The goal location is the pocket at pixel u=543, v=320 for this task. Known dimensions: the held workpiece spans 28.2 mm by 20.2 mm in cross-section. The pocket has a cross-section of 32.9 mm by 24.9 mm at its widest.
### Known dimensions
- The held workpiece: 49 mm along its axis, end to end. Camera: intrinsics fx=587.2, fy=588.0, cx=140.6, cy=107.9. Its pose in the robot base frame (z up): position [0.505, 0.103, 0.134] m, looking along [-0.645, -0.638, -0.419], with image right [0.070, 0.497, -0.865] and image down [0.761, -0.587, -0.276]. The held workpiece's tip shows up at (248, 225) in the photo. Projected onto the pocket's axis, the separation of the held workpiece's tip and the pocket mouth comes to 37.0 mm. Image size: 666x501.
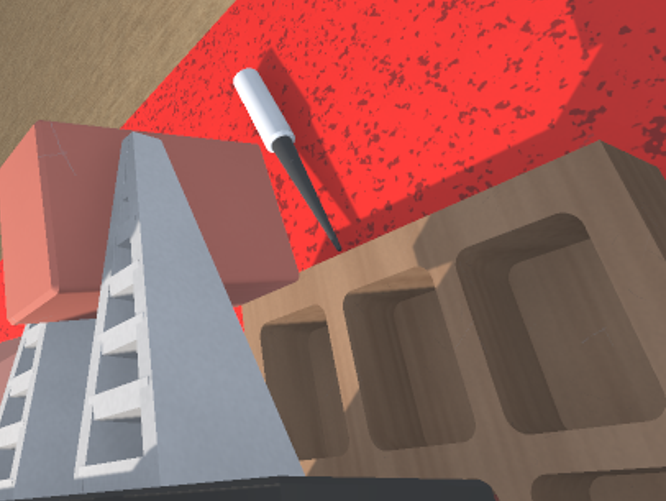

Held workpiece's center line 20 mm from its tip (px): (168, 224)
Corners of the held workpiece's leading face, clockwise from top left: (207, 184), (259, 147), (299, 276), (237, 303)
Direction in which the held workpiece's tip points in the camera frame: [0.85, 0.11, 0.52]
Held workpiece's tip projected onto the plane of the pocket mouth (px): (374, 256)
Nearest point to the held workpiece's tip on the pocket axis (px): (398, 289)
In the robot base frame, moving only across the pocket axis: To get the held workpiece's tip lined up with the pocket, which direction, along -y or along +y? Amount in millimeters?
28.2 mm +y
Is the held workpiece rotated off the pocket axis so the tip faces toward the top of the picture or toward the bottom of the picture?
Up
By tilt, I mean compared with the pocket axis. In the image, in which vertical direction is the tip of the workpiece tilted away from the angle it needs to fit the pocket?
Up
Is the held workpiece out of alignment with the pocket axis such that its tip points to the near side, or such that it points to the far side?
Far side
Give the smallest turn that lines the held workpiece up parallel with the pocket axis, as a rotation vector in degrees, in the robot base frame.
[-1, -11, 0]
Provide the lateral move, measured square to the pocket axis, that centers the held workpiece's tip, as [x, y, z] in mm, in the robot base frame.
[25.2, 28.2, 0.0]
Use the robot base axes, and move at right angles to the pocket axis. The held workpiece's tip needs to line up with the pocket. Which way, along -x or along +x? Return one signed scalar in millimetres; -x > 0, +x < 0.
-25.2
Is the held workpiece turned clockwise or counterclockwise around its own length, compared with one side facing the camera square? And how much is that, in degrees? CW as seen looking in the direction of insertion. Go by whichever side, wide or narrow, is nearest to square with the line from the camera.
21.3° counterclockwise
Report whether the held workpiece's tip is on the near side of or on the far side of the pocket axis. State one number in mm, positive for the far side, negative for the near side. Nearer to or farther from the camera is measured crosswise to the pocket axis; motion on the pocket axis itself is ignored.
37.5
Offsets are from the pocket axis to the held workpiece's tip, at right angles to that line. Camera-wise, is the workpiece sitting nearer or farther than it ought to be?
farther
